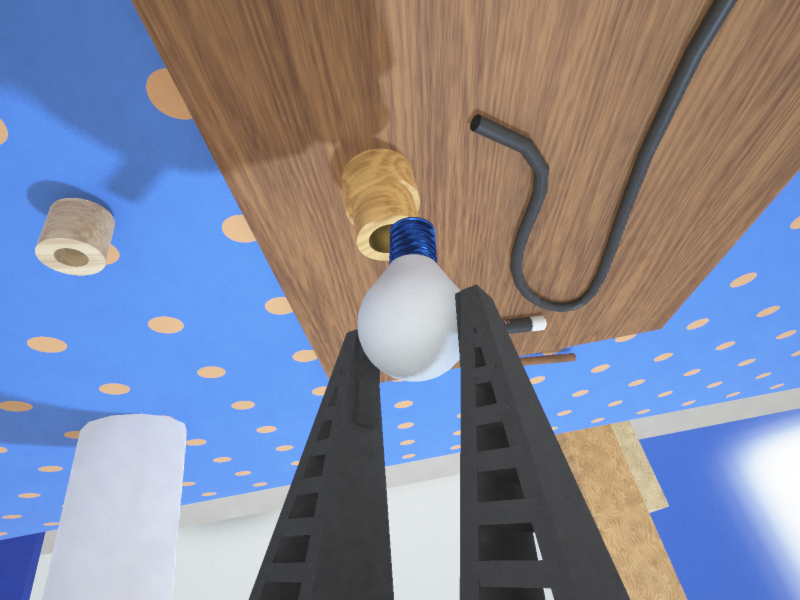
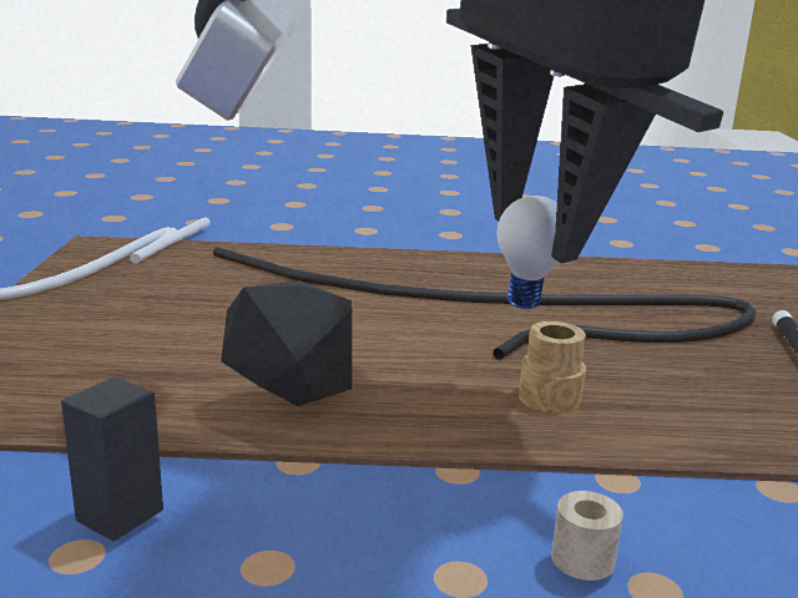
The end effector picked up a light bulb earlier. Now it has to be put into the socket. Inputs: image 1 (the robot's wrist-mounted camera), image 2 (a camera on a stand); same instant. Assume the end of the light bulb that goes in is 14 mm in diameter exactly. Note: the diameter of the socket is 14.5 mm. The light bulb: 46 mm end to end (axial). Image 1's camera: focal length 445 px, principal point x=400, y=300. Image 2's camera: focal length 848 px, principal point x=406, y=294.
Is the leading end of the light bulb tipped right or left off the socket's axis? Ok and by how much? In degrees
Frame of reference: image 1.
Right, 10°
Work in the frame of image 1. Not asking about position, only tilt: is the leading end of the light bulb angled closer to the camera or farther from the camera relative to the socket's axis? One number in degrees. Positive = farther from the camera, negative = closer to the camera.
-1
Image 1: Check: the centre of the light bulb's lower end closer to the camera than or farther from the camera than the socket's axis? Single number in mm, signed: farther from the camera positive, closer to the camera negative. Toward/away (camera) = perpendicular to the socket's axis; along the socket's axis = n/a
-13.6
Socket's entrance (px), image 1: x=390, y=239
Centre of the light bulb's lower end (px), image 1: x=412, y=231
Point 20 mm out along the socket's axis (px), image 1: x=400, y=286
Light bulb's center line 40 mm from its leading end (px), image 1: x=414, y=353
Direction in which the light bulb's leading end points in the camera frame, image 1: [0.00, -0.86, 0.52]
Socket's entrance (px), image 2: x=557, y=332
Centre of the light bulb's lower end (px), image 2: x=523, y=300
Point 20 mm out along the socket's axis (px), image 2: x=562, y=286
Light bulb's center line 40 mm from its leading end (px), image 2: x=537, y=214
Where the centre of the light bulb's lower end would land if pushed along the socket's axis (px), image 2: x=521, y=324
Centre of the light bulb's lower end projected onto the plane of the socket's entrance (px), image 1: x=406, y=205
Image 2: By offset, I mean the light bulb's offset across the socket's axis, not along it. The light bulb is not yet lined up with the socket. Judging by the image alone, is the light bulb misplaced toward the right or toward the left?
Toward the left
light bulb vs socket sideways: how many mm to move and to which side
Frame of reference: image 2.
15.1 mm, right
